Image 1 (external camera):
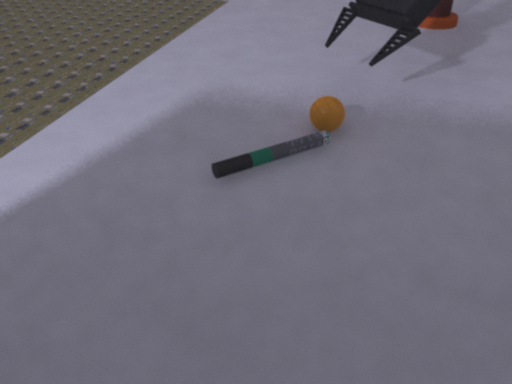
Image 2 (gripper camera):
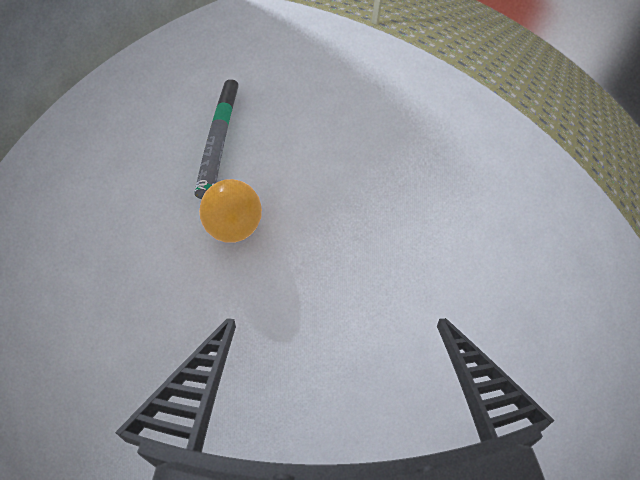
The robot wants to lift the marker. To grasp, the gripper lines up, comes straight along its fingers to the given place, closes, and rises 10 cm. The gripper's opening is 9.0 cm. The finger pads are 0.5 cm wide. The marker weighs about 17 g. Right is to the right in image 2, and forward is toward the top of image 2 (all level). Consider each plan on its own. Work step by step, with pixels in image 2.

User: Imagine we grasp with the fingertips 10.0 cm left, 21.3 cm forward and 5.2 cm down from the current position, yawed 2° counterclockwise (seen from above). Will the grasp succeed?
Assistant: Open fingertips: (187, 105) and (271, 95)
Their height above the table: 0.8 cm
Way in: clear.
The fingers overlap it by 1.5 cm from their tips.
Width at the pads: 1.5 cm
Once gripped, the pads press on it head-on.
Weight: about 17 g
Center of mass: (218, 129)
The pads can hold that.
Answer: Yes

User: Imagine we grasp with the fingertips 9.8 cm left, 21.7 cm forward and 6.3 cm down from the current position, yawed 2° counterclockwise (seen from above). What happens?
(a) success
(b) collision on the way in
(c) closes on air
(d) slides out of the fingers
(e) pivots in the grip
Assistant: Open fingertips: (193, 109) and (274, 101)
Their height above the table: -0.3 cm
Way in: a finger hits the table at (274, 103).
Answer: b

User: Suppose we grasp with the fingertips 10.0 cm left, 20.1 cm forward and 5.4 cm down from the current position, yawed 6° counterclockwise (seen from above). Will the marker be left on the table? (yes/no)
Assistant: Open fingertips: (183, 116) and (270, 102)
Their height above the table: 0.6 cm
Way in: clear.
The fingers overlap it by 1.8 cm from their tips.
Width at the pads: 1.6 cm
Once gripped, the pads press on it head-on.
Weight: about 17 g
Center of mass: (218, 129)
The pads can hold that.
Answer: no

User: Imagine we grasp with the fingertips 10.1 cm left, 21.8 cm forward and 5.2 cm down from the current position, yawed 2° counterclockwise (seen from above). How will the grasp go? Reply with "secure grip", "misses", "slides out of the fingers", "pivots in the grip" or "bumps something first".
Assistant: Open fingertips: (187, 101) and (271, 92)
Their height above the table: 0.8 cm
Way in: clear.
The fingers overlap it by 1.5 cm from their tips.
Width at the pads: 1.5 cm
Once gripped, the pads press on it head-on.
Weight: about 17 g
Center of mass: (218, 129)
The pads can hold that.
Answer: secure grip

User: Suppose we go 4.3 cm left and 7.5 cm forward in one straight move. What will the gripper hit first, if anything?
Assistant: Path of the gripper's tip: (339, 326) to (254, 178)
Height above the table: 6.1 cm to 6.1 cm
Nothing is in the way.
Answer: Nothing
